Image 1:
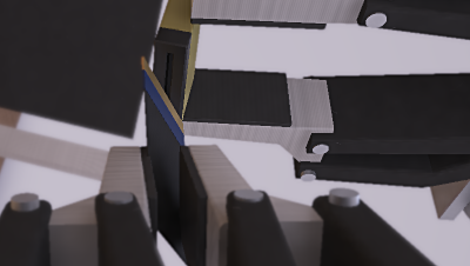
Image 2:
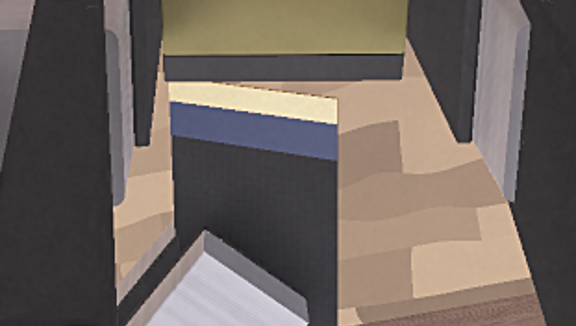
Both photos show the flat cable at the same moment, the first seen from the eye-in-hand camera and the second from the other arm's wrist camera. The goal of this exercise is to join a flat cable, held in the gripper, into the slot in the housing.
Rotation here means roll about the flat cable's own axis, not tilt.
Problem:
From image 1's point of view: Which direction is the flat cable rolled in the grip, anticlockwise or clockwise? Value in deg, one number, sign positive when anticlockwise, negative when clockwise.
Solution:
23.3

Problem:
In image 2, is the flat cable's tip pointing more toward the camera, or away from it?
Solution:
Toward

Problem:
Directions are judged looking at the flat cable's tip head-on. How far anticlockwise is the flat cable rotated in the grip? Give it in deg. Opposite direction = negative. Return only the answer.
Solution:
-23.3
